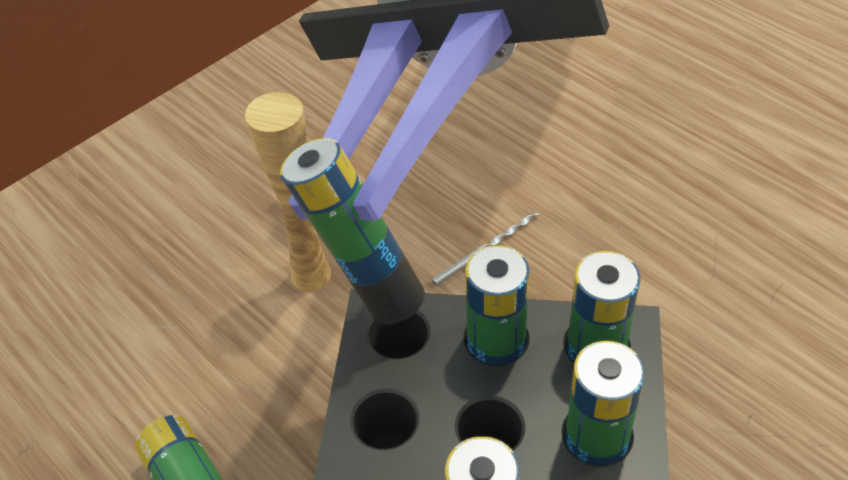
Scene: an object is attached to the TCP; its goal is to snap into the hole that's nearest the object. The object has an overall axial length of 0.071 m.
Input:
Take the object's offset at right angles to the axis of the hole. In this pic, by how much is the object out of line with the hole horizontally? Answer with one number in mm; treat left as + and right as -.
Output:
-1 mm
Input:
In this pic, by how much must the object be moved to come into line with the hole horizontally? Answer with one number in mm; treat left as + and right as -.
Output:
+1 mm
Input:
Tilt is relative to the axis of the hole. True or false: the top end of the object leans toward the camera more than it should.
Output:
False
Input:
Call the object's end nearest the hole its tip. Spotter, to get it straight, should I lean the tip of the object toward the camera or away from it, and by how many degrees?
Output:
Away from the camera, 9°
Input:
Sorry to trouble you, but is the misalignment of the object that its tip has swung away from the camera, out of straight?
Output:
No
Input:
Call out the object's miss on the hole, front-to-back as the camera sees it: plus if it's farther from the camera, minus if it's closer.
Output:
+4 mm
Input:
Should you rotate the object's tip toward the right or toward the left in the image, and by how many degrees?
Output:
Toward the left, 18°
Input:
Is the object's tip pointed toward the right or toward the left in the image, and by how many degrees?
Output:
Toward the right, 18°
